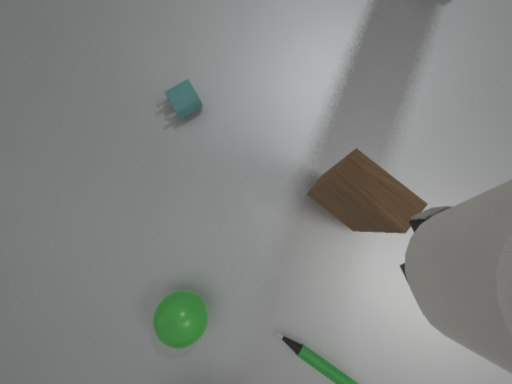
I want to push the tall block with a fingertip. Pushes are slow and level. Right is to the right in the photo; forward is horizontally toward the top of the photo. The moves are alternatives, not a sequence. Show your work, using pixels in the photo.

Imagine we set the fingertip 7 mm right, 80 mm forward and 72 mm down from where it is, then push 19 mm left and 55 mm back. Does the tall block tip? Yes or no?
Center of mass: (354, 198)
Path: (386, 132) to (366, 196)
The push is 95 mm up, and the edge of the base is 16 mm past the center of mass.
Tipping takes table friction over about 0.2, and most tables have more.
Answer: Yes

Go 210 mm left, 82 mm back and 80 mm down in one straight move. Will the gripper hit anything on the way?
Path of the gripper's tip: (428, 226) to (124, 327)
Height above the table: 168 mm to 87 mm
Nothing is in the way.
Answer: No.
